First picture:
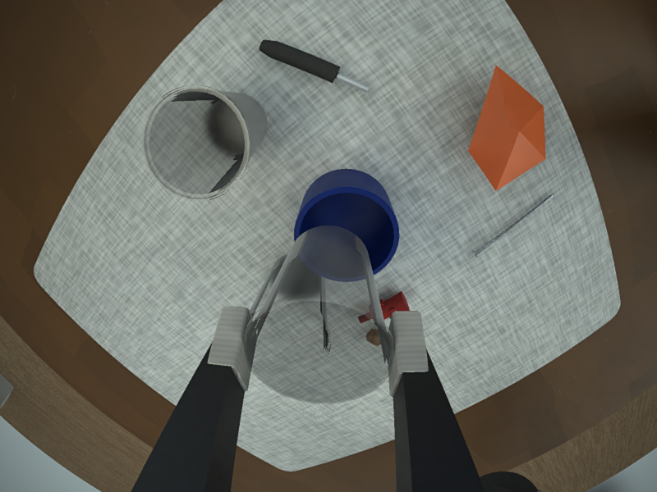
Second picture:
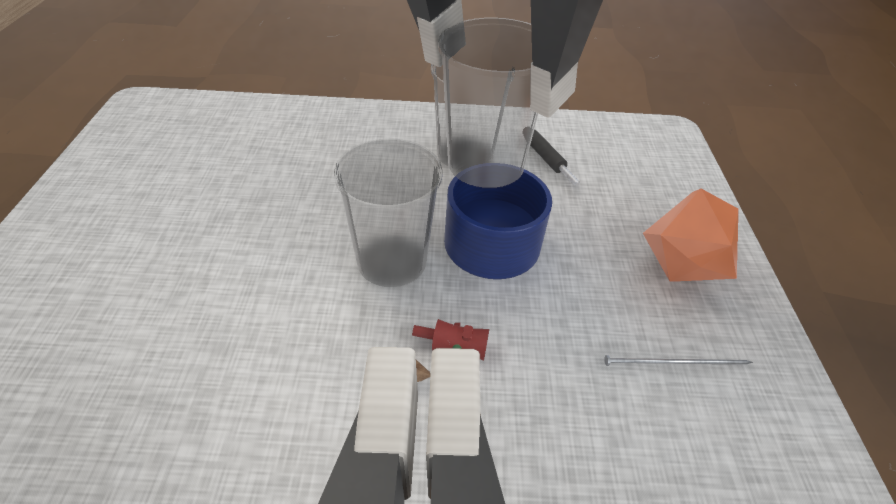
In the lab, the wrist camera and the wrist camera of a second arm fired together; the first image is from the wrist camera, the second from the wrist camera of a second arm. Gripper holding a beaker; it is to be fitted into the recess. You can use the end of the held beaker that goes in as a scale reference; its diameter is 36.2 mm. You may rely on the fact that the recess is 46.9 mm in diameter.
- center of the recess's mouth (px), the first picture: x=346, y=238
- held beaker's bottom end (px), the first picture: x=329, y=262
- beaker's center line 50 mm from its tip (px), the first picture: x=320, y=338
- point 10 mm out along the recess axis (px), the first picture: x=346, y=247
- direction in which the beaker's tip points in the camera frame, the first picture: [0.06, -0.47, 0.88]
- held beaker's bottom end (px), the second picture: x=486, y=163
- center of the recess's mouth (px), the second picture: x=499, y=194
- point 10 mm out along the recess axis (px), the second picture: x=502, y=179
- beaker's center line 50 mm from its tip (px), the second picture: x=496, y=65
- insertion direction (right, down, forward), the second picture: [-0.04, 0.69, 0.72]
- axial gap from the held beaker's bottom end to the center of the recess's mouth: 17 mm
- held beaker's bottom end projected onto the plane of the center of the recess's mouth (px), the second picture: x=482, y=191
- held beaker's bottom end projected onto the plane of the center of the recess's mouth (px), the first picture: x=330, y=244
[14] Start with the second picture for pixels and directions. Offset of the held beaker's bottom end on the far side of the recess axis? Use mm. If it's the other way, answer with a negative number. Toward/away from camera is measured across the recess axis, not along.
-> 1
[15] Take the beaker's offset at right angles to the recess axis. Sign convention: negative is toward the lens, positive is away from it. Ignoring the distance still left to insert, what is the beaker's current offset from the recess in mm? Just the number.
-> 1
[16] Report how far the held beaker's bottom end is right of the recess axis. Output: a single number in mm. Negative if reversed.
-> -9
